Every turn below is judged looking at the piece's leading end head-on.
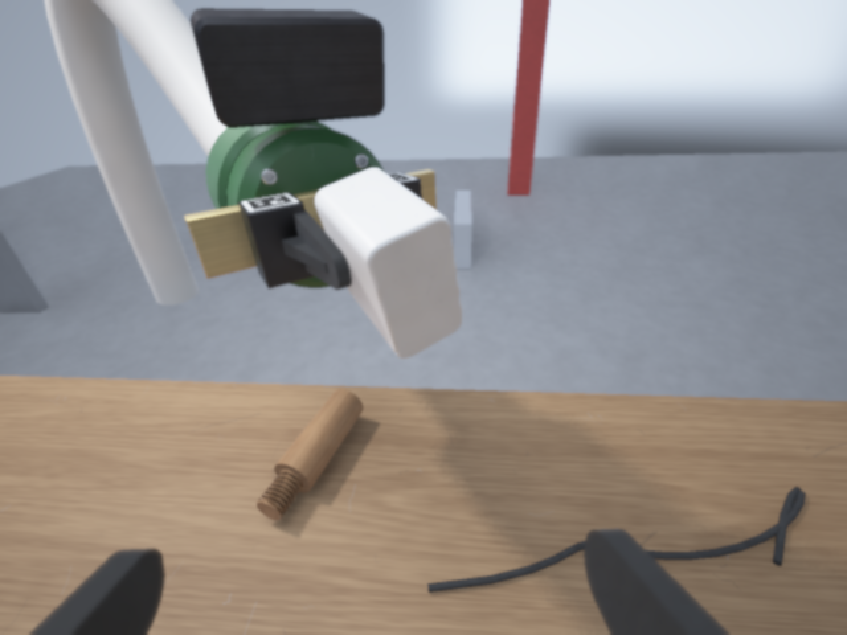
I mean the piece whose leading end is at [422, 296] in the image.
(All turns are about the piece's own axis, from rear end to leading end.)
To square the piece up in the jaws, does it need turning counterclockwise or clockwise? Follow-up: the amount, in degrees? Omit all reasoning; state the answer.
12° clockwise
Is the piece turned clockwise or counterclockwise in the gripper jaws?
counterclockwise
